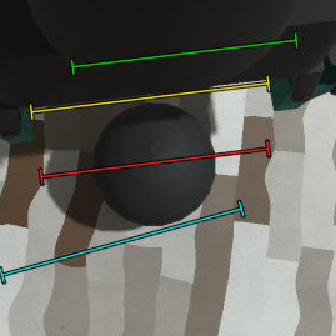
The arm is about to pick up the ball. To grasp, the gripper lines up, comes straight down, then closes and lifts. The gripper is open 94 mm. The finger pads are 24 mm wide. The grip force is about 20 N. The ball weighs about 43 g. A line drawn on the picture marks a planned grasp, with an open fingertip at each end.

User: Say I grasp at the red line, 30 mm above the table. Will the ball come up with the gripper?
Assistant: Yes.
